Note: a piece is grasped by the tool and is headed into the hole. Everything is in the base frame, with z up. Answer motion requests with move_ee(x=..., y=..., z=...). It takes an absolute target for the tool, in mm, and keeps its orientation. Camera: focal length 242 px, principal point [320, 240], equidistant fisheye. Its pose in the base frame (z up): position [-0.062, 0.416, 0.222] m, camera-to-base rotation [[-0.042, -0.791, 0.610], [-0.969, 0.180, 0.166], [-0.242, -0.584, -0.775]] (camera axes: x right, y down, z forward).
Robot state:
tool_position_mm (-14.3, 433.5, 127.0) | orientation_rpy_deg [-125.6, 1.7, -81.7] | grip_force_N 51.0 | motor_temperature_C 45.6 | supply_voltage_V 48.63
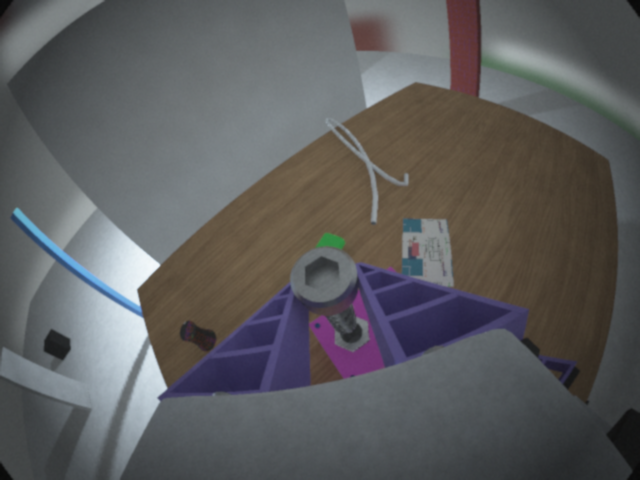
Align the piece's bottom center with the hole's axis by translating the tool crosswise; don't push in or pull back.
move_ee(x=-15.4, y=432.3, z=127.0)
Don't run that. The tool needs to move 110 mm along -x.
move_ee(x=-124.3, y=433.5, z=127.0)
